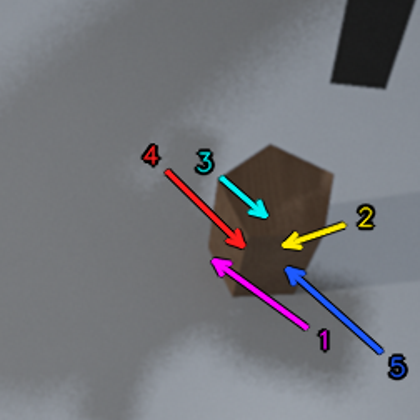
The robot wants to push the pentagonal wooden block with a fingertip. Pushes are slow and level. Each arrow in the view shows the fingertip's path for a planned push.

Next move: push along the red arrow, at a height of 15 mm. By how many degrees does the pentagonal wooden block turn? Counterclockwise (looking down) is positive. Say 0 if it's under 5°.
38
